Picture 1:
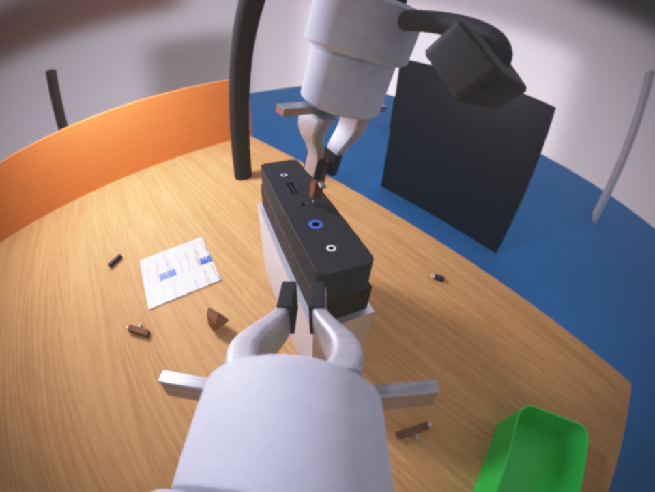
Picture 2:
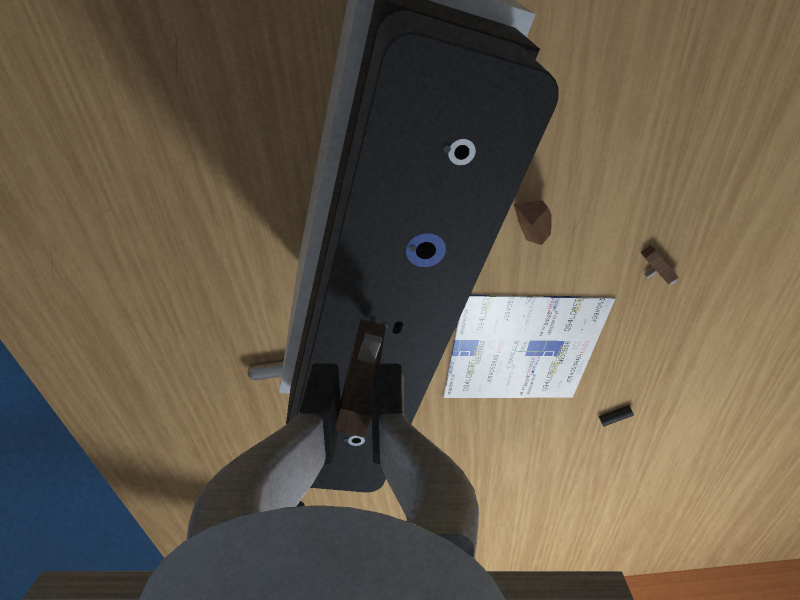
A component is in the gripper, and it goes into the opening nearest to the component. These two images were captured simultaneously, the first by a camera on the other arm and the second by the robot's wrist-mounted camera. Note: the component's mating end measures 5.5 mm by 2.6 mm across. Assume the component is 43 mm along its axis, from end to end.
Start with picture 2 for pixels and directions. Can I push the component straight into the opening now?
Not yet. Tilt the component's back end 8° right and 3° to the far side, pivoting on its leading end. Shift the component 8.4 mm right and 5.1 mm to the far side. Then guide it straight in.
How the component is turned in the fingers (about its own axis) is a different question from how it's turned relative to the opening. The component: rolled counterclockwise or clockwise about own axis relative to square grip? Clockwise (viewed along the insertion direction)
clockwise
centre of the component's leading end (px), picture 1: (313, 202)
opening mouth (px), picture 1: (303, 204)
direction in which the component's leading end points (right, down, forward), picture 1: [-0.20, 0.78, 0.60]
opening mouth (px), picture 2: (397, 327)
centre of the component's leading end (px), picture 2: (372, 321)
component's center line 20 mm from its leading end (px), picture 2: (364, 362)
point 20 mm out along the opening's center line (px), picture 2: (402, 370)
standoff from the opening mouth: 1.7 mm
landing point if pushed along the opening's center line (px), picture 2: (372, 318)
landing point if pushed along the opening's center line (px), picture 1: (313, 203)
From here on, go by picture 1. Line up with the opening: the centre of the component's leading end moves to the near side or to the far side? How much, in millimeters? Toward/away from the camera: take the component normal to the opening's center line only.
1.2 mm to the near side
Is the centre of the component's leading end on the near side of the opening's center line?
no
